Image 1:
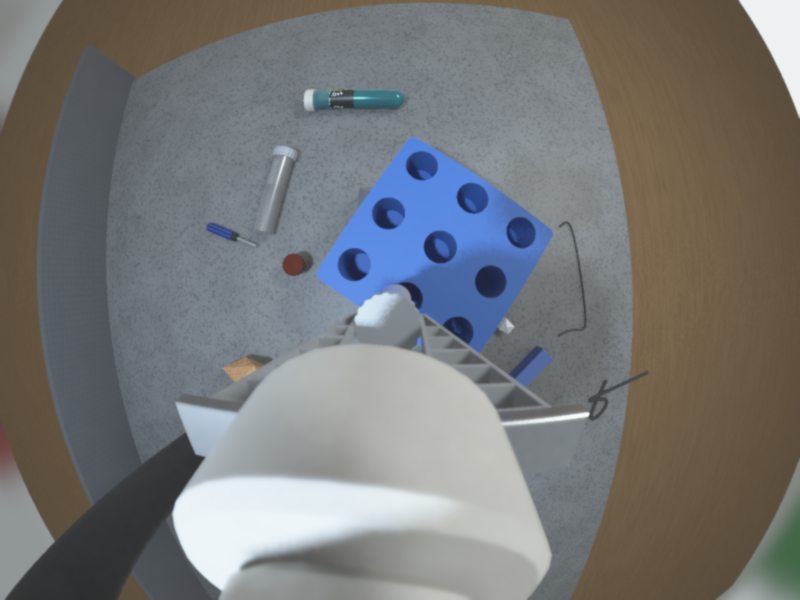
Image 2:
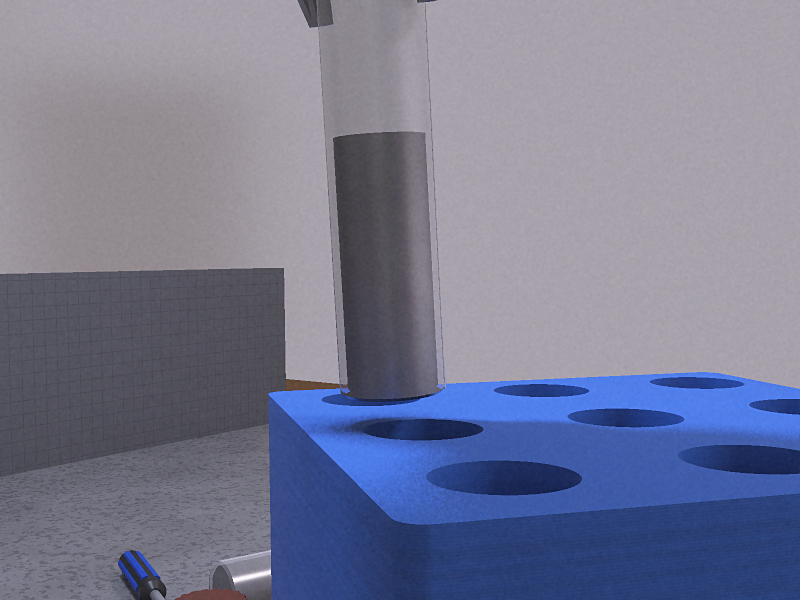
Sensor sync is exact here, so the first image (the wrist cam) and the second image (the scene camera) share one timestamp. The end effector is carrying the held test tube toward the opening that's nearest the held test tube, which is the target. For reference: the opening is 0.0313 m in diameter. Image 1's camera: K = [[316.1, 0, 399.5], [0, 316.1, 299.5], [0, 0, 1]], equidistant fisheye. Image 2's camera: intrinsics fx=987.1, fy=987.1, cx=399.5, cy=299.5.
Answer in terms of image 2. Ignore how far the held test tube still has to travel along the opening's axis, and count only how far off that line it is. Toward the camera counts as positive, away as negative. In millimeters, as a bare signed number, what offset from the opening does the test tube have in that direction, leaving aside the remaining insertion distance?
-6
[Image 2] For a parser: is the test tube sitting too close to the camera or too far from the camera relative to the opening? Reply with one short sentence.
It is too far from the camera.
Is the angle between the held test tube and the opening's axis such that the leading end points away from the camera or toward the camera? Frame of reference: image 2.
away
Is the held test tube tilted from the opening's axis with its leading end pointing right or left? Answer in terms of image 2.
right
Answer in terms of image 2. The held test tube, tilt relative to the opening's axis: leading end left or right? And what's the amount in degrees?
right, 2 degrees
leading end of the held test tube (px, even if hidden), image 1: (395, 299)
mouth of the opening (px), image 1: (405, 298)
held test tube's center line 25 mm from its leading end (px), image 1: (394, 303)
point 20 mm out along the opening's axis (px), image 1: (406, 300)
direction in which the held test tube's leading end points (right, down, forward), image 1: [0.02, -0.11, 0.99]
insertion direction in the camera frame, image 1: [0.02, -0.05, 1.00]
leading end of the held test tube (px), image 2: (393, 392)
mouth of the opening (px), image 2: (422, 429)
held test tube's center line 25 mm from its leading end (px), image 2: (388, 298)
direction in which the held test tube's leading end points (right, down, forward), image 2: [0.05, 0.99, 0.09]
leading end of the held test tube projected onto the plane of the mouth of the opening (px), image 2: (393, 425)
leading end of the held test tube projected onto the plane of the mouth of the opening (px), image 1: (395, 299)
